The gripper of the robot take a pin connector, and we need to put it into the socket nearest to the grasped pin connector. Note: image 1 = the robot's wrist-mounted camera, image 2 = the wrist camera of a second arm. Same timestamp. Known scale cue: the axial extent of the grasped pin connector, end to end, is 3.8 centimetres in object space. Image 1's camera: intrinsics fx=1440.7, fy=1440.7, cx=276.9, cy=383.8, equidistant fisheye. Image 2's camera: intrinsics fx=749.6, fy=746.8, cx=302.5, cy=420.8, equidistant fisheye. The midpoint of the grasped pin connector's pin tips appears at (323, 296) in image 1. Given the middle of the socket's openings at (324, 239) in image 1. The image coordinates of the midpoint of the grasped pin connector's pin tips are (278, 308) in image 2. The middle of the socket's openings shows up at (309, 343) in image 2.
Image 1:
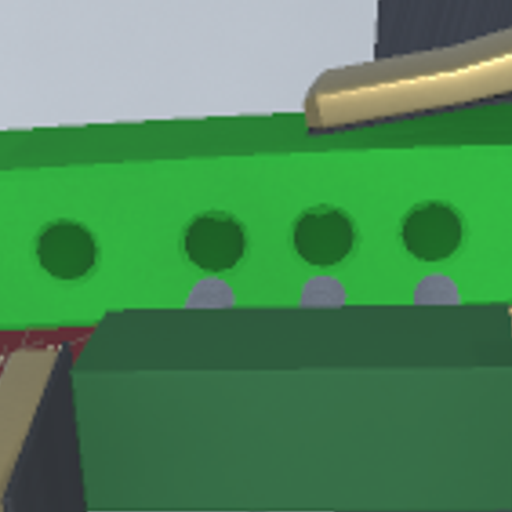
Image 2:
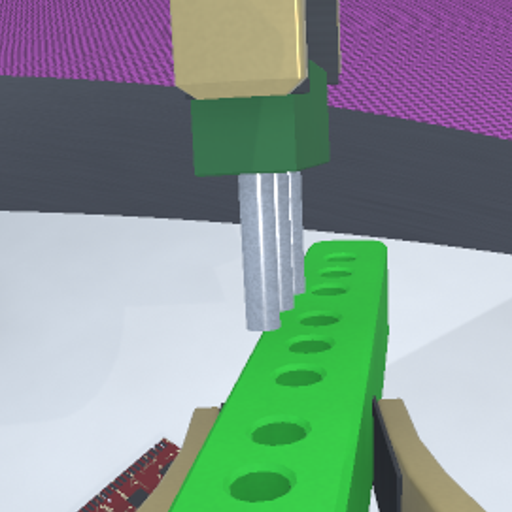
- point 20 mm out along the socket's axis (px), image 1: (331, 299)
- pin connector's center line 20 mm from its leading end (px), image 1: (310, 365)
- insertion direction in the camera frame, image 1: [-0.01, -0.38, 0.92]
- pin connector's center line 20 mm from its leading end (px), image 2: (272, 178)
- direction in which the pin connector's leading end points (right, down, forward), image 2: [0.04, 0.93, 0.37]
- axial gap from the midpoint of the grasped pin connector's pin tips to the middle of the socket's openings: 5.8 mm
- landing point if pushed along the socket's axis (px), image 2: (281, 342)
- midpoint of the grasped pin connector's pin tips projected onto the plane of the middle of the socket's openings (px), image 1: (321, 279)
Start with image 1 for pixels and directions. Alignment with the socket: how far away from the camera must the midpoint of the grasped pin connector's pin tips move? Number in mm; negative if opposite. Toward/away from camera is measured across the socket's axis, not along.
-4.5
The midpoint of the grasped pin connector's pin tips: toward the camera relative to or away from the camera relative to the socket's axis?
away
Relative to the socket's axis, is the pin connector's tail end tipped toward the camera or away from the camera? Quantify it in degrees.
1 deg toward
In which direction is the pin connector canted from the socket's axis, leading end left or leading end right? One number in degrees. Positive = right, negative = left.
6
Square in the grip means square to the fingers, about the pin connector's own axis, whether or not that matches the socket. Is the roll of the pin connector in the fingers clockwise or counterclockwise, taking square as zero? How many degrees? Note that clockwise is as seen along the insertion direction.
0 deg
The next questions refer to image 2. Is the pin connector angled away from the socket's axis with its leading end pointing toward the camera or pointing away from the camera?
toward
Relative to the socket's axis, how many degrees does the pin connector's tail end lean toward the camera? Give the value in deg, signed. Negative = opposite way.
-6
